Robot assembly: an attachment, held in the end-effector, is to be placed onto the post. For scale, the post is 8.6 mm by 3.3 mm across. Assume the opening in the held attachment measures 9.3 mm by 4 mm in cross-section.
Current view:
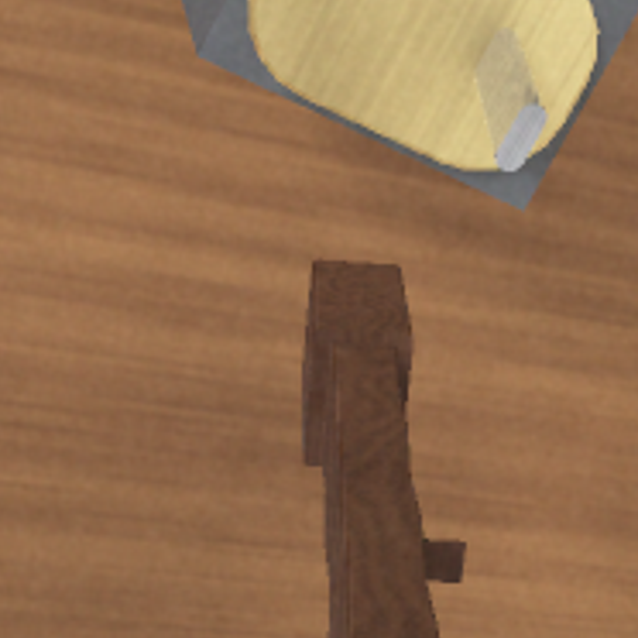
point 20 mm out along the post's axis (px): [544, 213]
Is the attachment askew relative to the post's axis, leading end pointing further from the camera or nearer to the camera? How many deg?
further, 1°
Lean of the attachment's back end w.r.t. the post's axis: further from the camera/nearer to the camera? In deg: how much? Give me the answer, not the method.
nearer, 1°
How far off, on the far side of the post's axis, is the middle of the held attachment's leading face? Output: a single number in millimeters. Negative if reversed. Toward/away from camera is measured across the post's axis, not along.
+19.9
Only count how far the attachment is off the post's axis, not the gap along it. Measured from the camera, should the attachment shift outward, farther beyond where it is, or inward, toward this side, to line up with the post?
Inward
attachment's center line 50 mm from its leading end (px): [377, 608]
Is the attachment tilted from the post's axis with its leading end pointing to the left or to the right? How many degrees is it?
left, 3°
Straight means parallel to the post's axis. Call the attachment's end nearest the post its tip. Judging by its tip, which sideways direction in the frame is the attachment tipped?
Left
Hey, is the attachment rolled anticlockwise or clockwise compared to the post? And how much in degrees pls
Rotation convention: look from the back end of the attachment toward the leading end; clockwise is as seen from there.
anticlockwise, 21°
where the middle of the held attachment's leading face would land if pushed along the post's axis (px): [350, 321]
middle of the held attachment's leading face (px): [350, 323]
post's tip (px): [521, 138]
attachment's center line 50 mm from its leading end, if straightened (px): [352, 624]
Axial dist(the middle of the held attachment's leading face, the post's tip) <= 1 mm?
yes
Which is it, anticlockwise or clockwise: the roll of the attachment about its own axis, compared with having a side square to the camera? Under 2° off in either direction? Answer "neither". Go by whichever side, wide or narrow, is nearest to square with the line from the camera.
clockwise
